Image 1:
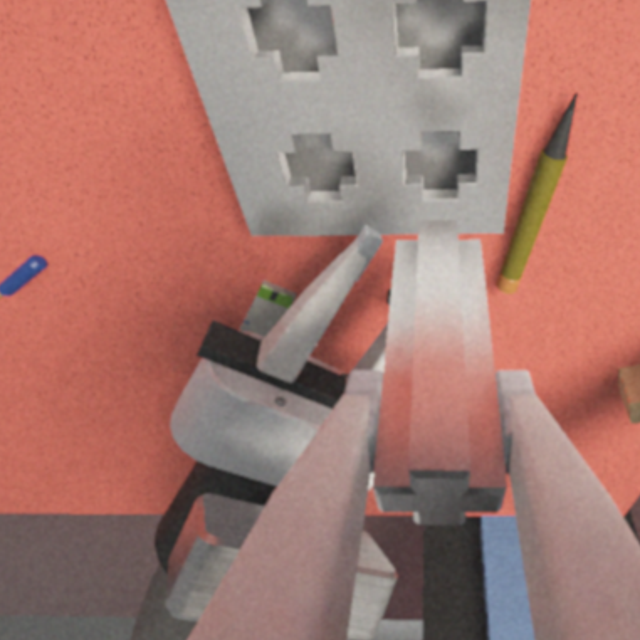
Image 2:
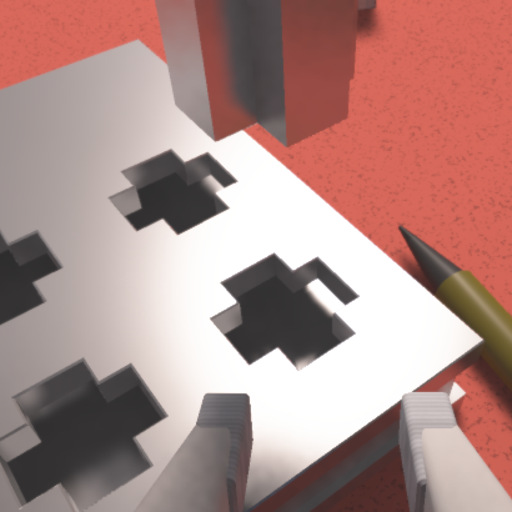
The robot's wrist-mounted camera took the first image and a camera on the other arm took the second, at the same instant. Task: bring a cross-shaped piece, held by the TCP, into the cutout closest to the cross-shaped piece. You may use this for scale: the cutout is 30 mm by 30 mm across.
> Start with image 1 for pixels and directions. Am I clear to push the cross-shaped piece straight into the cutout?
Yes. It's lined up and straight, so push it straight in.
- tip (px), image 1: (438, 251)
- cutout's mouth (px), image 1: (440, 168)
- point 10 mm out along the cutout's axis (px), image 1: (440, 180)
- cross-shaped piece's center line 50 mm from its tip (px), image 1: (439, 380)
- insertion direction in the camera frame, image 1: [0.02, -0.71, 0.70]
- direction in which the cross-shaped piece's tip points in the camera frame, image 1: [0.02, -0.72, 0.70]
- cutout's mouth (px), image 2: (285, 307)
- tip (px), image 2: (266, 98)
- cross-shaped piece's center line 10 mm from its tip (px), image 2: (263, 38)
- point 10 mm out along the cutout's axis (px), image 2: (284, 278)
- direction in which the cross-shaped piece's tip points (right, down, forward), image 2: [0.01, 0.62, 0.78]
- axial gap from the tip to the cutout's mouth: 54 mm
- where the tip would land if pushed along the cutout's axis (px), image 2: (280, 308)
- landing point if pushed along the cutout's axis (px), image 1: (437, 167)

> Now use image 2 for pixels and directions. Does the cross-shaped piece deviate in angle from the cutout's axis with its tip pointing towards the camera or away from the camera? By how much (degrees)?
0°
